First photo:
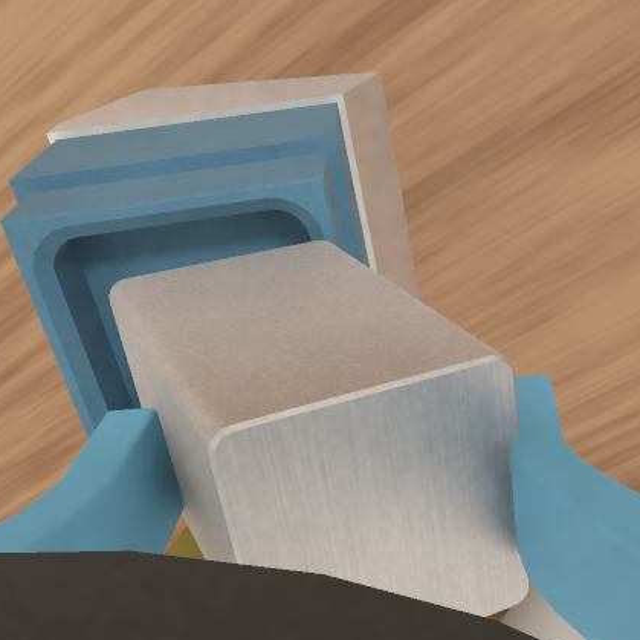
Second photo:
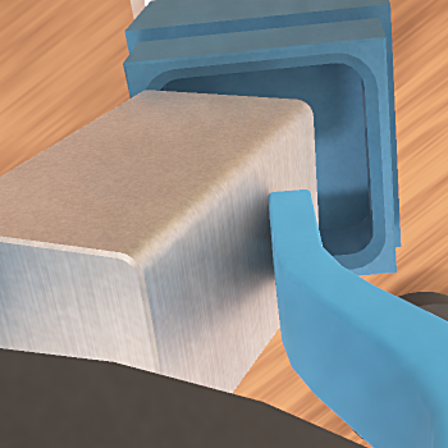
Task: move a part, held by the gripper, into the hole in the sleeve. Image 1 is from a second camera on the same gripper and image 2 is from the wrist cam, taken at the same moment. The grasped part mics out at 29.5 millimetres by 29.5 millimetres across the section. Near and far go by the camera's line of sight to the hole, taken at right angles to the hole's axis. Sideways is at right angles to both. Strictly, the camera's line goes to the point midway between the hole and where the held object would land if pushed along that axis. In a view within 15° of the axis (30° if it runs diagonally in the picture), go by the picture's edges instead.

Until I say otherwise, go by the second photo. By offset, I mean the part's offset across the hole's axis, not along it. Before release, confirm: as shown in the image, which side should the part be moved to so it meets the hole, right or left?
Right
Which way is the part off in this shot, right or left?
It's off to the left.
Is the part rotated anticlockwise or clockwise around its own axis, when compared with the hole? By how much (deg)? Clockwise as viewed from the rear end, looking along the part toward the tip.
clockwise, 3°
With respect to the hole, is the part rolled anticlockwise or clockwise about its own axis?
clockwise
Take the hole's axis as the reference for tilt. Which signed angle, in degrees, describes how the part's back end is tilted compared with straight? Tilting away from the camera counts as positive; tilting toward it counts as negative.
+6°
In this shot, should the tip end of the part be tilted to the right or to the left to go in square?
It should be tilted to the left.
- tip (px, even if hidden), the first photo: [249, 366]
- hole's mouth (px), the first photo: [209, 348]
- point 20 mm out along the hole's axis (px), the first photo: [191, 410]
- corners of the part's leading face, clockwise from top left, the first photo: [108, 284], [331, 240], [364, 432], [169, 488]
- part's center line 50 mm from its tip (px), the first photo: [391, 529]
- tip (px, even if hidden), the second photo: [231, 185]
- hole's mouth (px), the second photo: [268, 175]
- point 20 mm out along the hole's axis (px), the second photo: [263, 226]
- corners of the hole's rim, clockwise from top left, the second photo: [149, 84], [363, 63], [375, 257], [186, 273]
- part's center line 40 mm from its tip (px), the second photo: [94, 311]
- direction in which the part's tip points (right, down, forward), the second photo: [0.35, -0.52, 0.78]
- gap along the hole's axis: 6 mm
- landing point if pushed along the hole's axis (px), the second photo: [234, 171]
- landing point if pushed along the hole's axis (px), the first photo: [252, 349]
